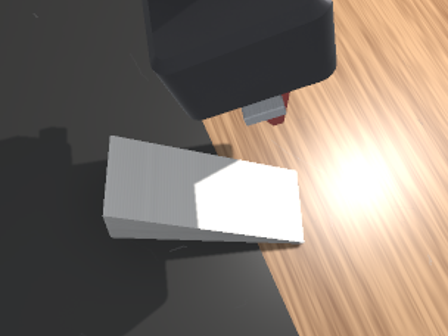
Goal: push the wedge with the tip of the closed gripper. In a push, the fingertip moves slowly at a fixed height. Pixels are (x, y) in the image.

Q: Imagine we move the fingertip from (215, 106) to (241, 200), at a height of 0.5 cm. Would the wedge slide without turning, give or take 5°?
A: No
